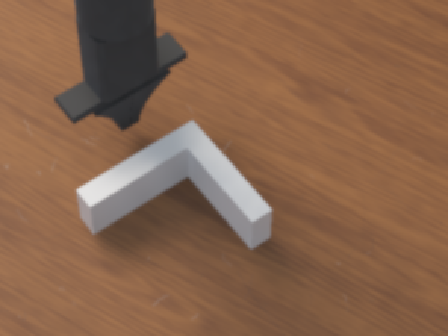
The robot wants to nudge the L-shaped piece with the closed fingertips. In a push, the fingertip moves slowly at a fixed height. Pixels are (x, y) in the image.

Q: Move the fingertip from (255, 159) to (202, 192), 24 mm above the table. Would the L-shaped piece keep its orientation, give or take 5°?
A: No.
